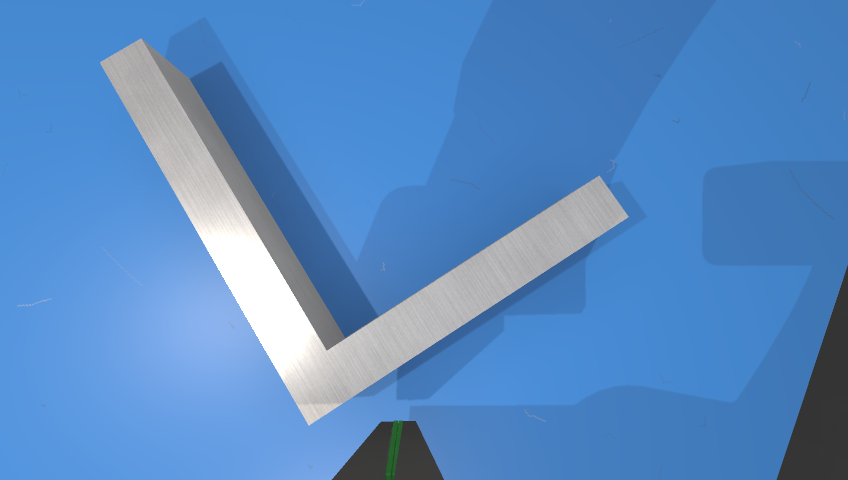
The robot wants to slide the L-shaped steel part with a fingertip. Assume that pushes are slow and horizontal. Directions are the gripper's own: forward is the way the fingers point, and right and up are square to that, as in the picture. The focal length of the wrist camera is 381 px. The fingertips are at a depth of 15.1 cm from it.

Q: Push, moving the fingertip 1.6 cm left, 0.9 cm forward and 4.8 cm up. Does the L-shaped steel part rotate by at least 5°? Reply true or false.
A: false
